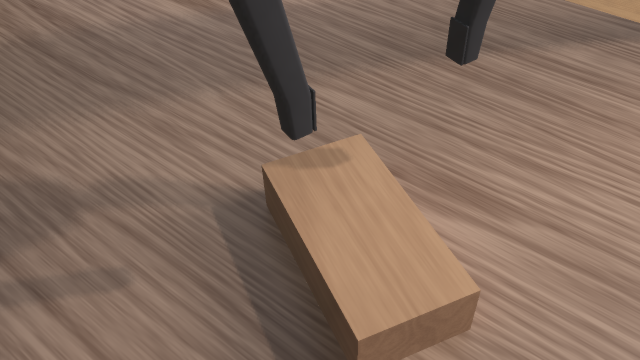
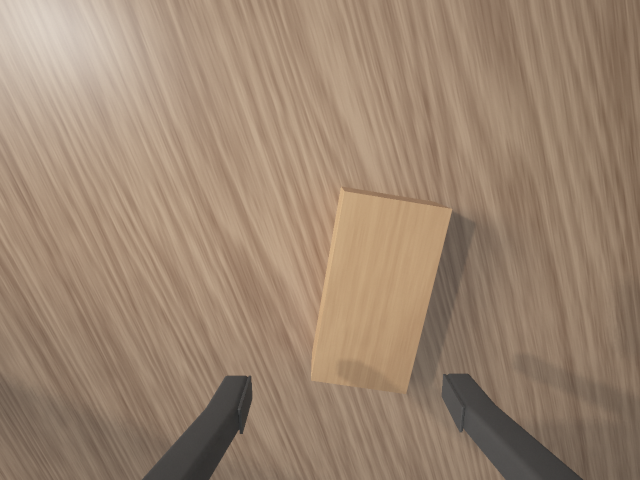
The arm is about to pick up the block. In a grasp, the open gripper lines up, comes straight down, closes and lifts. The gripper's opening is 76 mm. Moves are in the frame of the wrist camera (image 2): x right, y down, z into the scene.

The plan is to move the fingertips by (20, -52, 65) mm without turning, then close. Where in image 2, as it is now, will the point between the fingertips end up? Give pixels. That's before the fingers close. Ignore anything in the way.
(373, 251)

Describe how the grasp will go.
It's held firmly, and lifts cleanly.

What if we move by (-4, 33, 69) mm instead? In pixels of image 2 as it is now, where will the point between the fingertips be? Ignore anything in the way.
(331, 394)
